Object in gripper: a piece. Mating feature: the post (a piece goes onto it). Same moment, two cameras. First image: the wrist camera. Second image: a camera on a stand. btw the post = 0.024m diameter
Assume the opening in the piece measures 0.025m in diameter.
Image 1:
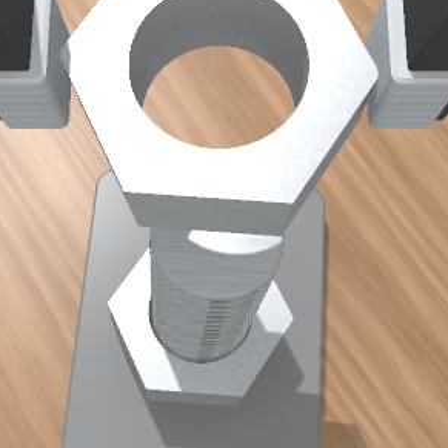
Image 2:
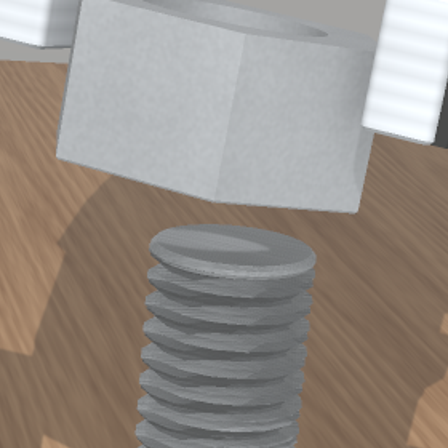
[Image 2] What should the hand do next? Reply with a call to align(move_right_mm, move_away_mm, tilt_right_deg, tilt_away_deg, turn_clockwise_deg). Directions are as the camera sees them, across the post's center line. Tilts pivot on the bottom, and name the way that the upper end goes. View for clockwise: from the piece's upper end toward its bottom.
align(5.0, 14.7, -6, -4, 0)
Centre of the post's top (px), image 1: (218,232)
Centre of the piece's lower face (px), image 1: (218,116)
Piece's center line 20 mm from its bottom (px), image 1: (218,64)
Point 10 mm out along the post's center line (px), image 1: (222,212)
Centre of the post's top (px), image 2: (234,244)
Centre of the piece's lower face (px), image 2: (202,172)
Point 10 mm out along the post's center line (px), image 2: (240,173)
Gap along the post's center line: 13 mm
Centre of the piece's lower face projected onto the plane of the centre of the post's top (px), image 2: (194,268)
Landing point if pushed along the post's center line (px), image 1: (213,149)
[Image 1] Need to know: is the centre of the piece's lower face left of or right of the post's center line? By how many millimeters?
Left, 3 mm
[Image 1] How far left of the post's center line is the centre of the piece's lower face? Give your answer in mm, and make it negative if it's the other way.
3
